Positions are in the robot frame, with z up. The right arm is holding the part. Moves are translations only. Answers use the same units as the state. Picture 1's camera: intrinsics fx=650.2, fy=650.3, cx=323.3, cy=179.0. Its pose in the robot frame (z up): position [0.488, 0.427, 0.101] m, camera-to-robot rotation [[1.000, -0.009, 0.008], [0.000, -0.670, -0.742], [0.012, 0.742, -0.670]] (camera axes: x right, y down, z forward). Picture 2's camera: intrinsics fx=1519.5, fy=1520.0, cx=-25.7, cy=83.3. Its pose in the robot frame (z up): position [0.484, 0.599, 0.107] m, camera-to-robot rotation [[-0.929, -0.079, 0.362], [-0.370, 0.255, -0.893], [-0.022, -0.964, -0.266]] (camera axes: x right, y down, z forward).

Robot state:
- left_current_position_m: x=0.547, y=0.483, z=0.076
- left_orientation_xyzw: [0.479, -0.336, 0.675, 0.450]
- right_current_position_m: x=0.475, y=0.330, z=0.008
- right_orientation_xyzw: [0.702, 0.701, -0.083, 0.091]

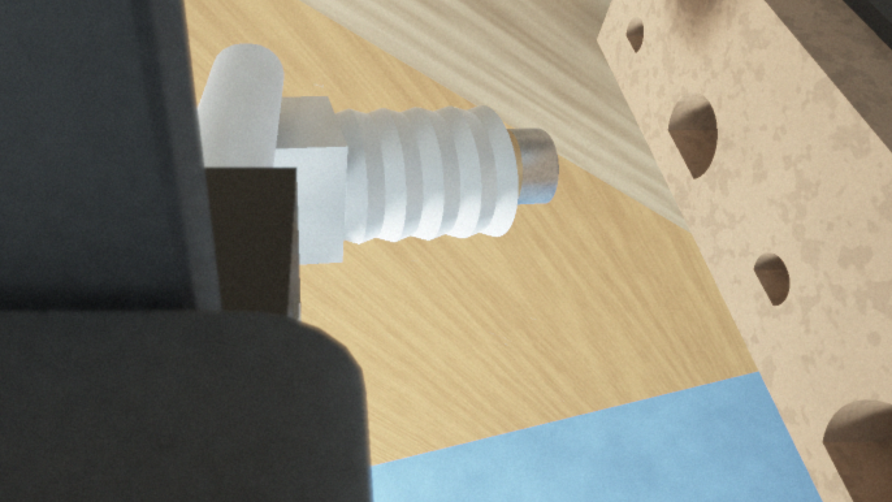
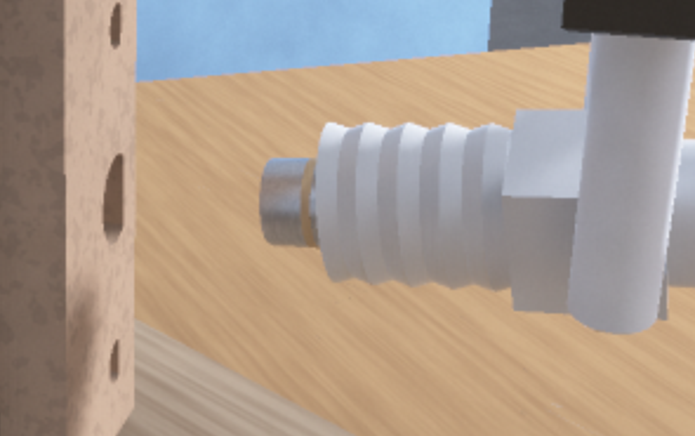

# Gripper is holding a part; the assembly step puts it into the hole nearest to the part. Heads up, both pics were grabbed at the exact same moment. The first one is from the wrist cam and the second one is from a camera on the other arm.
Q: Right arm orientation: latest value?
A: [0.702, 0.701, -0.083, 0.091]
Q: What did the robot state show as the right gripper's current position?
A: x=0.475, y=0.330, z=0.008
